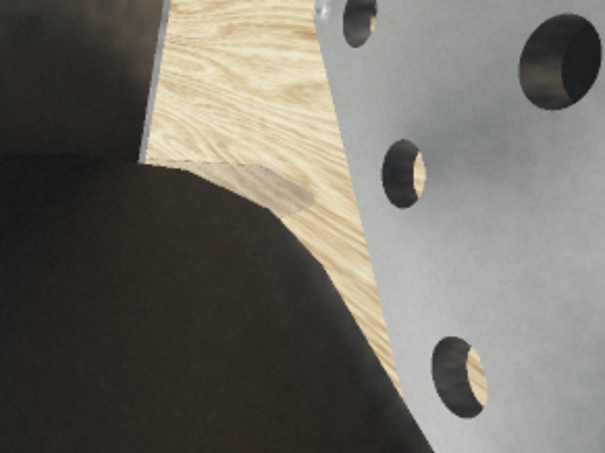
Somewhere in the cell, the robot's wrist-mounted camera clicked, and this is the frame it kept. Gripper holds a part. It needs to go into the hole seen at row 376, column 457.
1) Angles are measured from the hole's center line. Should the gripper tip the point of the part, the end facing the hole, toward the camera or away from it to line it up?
Toward the camera
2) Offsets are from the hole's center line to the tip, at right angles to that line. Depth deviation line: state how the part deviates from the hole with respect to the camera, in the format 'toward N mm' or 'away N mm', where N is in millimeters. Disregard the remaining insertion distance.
away 9.5 mm
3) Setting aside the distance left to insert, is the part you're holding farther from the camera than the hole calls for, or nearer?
Farther
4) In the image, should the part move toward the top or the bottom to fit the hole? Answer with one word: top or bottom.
bottom
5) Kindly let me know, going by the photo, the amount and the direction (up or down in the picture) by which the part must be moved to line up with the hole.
Down, 26.7 mm
